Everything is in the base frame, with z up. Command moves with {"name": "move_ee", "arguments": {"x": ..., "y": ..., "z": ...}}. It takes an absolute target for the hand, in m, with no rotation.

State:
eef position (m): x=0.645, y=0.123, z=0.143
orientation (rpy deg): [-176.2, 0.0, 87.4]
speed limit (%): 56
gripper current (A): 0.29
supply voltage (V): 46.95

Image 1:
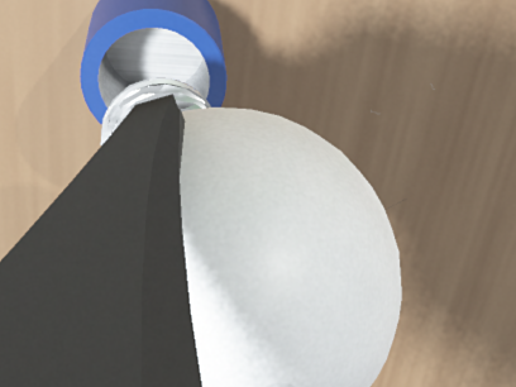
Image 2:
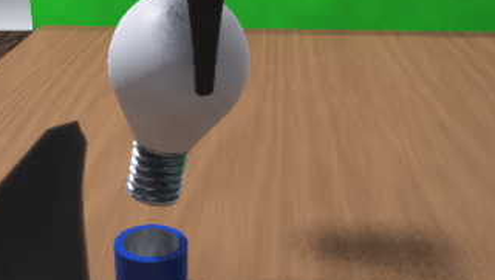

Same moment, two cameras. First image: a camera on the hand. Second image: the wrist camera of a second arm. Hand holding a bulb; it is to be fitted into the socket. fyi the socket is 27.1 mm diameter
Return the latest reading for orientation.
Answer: [-176.2, 0.0, 87.4]
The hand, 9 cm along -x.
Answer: {"name": "move_ee", "arguments": {"x": 0.555, "y": 0.123, "z": 0.143}}
